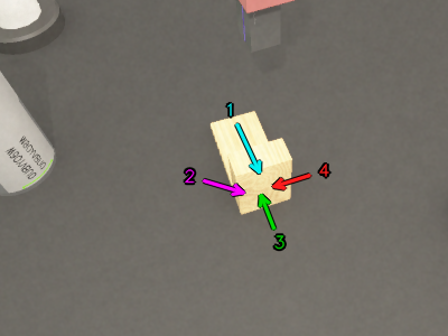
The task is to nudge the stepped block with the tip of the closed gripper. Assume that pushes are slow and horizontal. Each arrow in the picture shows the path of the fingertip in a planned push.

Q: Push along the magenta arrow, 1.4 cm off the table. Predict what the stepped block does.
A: It slides, and turns counterclockwise by about 35° (seen from above).
